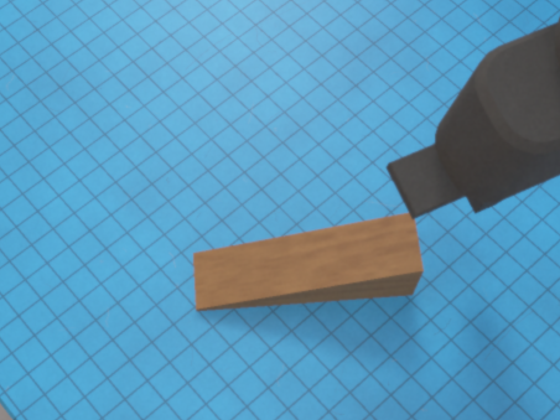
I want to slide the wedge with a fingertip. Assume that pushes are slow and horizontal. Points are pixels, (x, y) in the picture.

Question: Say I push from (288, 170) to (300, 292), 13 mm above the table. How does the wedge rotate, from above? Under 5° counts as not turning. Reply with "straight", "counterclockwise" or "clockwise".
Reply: counterclockwise

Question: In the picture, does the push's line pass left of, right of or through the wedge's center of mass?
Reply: Left of it

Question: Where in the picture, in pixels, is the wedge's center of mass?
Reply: (332, 264)

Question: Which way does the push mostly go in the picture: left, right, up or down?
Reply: down
